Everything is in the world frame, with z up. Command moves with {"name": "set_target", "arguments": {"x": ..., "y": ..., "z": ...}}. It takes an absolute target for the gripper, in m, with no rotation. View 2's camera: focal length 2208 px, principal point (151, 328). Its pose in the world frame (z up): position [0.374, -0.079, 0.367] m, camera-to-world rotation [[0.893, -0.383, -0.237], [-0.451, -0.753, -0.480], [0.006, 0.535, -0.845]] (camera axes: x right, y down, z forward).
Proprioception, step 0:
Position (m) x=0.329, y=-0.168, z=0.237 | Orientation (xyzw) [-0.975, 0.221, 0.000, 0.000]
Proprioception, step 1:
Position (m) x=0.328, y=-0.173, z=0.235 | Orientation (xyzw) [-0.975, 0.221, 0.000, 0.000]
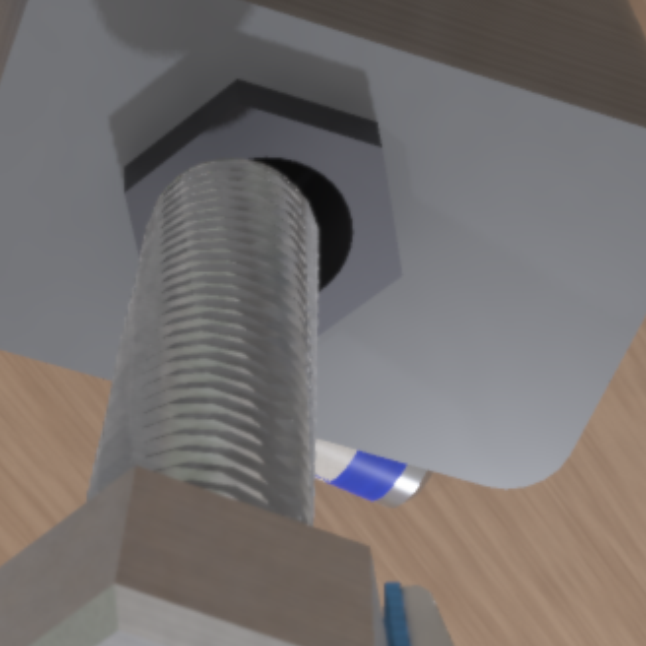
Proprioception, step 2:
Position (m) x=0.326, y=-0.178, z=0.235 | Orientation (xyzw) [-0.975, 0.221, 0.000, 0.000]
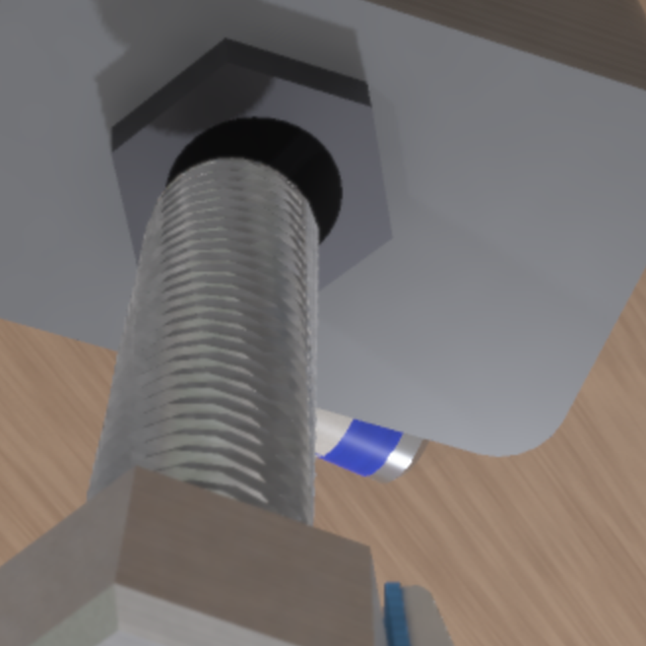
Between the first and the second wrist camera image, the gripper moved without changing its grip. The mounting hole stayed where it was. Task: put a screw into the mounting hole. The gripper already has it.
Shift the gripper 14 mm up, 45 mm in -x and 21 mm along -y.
{"name": "set_target", "arguments": {"x": 0.281, "y": -0.199, "z": 0.249}}

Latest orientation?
[-0.975, 0.221, 0.000, 0.000]

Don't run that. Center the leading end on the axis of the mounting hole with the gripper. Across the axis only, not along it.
{"name": "set_target", "arguments": {"x": 0.328, "y": -0.181, "z": 0.235}}

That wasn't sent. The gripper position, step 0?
x=0.329, y=-0.168, z=0.237

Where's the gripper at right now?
x=0.326, y=-0.178, z=0.235
